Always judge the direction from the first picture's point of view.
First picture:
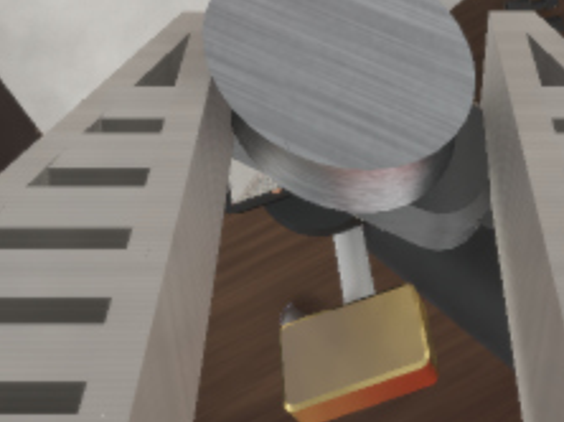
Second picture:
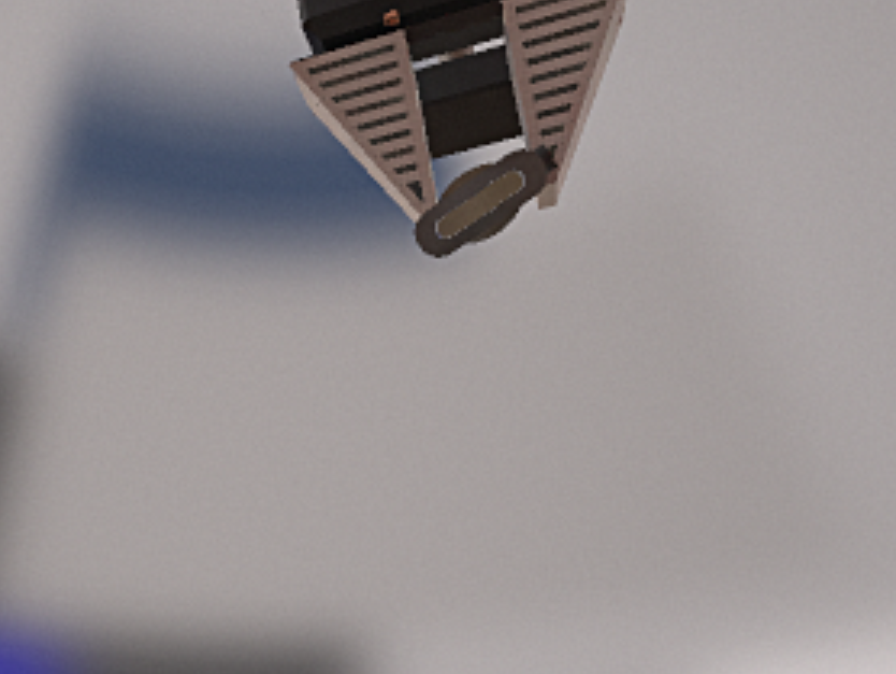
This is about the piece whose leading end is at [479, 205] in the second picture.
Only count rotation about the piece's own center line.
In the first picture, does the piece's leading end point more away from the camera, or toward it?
Away

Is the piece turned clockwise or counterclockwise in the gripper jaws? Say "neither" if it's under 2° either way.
Clockwise

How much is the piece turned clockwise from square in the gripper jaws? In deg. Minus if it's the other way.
21
